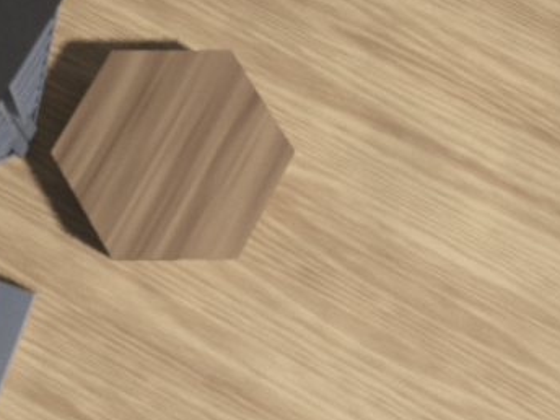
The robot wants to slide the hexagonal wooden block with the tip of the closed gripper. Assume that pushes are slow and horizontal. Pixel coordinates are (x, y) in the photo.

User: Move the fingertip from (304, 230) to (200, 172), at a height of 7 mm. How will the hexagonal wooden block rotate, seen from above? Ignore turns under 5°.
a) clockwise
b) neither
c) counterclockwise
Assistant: b
